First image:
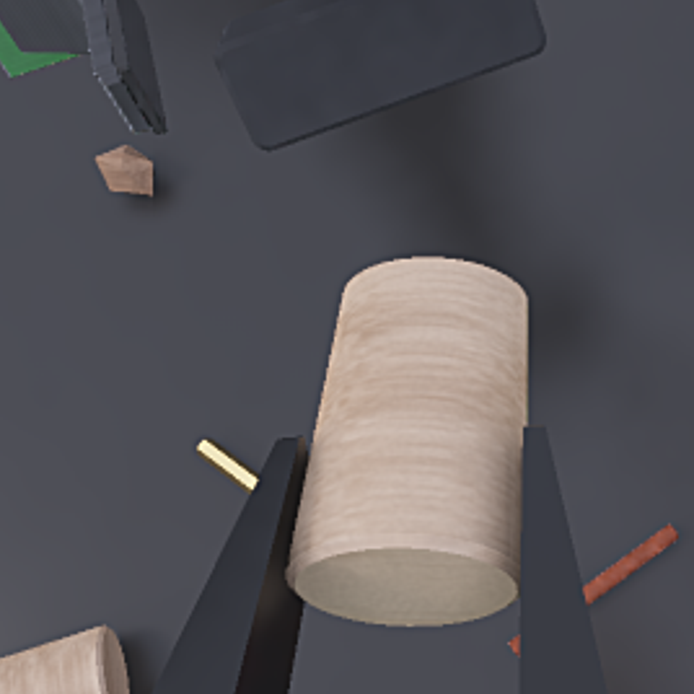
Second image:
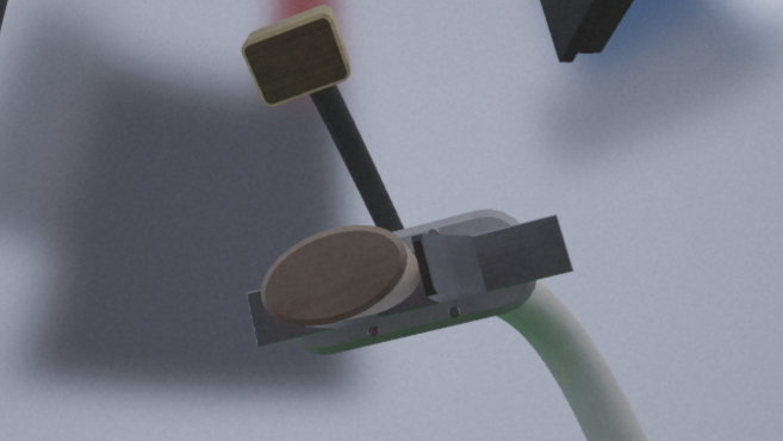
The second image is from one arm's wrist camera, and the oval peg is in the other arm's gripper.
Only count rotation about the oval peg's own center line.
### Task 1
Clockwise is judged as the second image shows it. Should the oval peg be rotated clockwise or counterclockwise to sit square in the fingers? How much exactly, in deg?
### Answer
6 degrees clockwise
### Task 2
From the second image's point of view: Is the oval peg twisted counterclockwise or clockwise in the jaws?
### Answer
counterclockwise
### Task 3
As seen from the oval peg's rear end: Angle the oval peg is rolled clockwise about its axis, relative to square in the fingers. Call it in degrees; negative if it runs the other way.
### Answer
6
